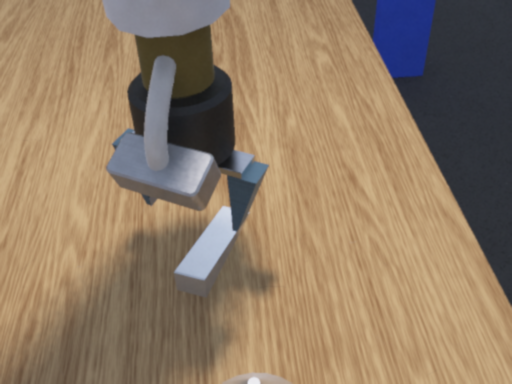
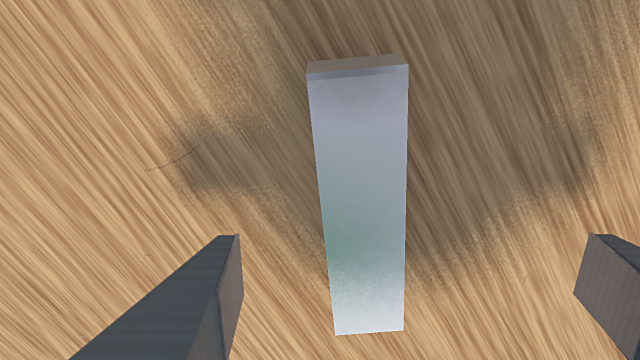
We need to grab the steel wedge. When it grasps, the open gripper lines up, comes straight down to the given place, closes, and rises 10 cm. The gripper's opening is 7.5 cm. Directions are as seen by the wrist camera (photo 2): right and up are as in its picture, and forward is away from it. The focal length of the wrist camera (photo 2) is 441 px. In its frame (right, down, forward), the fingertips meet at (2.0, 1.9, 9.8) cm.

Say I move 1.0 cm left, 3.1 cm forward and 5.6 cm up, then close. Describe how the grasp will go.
It's held firmly, and lifts cleanly.

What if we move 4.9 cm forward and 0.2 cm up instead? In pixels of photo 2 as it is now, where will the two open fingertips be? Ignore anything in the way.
(268, 231) and (493, 230)

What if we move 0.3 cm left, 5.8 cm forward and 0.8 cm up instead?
(263, 210) and (476, 210)

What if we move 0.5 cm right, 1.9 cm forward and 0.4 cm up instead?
(271, 234) and (555, 234)

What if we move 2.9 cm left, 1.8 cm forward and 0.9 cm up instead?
(142, 218) and (429, 217)

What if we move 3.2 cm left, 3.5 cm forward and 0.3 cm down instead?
(154, 253) and (404, 252)

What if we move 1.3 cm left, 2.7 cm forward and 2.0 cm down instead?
(212, 318) and (478, 317)
